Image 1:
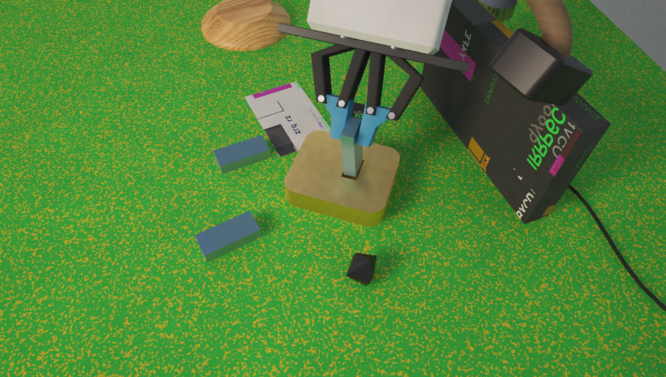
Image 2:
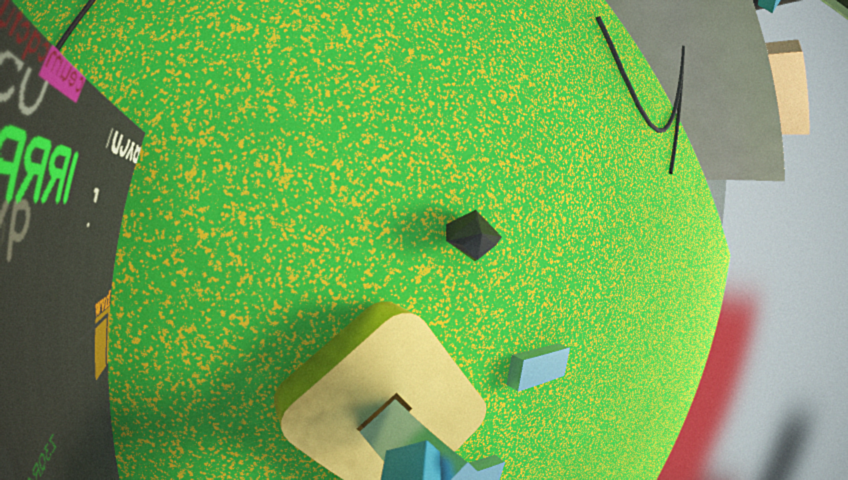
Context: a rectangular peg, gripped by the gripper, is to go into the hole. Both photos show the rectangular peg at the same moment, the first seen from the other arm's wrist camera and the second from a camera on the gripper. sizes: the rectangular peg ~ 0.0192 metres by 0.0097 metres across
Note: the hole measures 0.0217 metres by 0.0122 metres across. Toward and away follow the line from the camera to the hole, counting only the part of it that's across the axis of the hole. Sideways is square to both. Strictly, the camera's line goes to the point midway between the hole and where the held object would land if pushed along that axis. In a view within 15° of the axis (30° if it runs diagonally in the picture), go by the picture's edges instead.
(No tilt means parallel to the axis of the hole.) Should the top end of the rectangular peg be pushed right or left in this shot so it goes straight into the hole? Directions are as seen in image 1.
Right.

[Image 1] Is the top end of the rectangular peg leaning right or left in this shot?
Left.

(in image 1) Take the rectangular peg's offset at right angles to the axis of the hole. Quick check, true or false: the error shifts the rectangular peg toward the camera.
False

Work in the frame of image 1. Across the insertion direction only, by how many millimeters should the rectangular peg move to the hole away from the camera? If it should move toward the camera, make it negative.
-1.1 mm

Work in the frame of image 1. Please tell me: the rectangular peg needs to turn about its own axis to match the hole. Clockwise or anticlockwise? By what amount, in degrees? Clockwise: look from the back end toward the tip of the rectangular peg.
1° anticlockwise
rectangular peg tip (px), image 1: (353, 166)
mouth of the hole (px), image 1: (352, 168)
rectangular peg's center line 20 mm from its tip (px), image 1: (352, 149)
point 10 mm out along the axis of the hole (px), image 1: (353, 159)
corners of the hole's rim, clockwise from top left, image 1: (349, 156), (364, 160), (356, 180), (341, 176)
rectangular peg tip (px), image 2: (383, 421)
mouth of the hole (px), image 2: (385, 418)
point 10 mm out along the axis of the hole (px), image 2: (396, 431)
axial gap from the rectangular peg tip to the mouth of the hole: 0.9 mm
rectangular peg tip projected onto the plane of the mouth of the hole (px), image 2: (382, 420)
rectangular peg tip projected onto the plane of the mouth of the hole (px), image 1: (353, 167)
